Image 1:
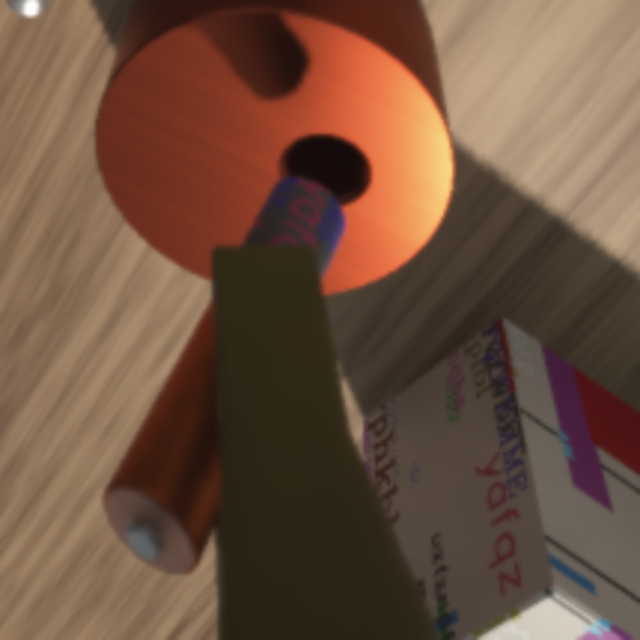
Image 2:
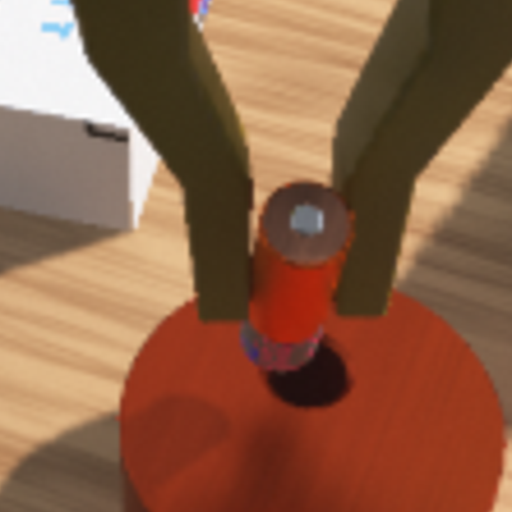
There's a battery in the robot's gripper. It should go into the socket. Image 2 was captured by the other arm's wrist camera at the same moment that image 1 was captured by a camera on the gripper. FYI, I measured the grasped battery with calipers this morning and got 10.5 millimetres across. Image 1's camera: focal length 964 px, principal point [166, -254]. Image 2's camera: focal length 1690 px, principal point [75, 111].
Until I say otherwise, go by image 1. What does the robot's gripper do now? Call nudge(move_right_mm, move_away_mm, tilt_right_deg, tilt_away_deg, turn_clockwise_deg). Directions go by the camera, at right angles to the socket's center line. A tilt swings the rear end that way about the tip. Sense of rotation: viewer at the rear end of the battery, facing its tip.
nudge(2.3, 4.9, 19, 1, 0)
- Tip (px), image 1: [308, 209]
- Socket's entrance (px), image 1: [325, 171]
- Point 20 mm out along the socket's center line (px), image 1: [325, 288]
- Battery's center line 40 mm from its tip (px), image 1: [167, 492]
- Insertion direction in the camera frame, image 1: [0.15, -0.33, 0.93]
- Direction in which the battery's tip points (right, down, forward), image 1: [0.47, -0.29, 0.84]
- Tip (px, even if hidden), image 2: [278, 334]
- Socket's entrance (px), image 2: [307, 369]
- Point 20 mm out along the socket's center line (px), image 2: [315, 283]
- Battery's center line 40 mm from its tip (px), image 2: [303, 235]
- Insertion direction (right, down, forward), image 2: [0.04, 0.68, 0.73]
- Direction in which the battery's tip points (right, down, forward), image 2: [0.04, 0.40, 0.91]
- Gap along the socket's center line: 12.2 mm
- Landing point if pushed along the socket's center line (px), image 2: [274, 385]
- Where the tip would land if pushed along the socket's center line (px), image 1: [309, 142]
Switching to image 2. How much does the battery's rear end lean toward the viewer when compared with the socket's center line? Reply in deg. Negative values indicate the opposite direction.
19
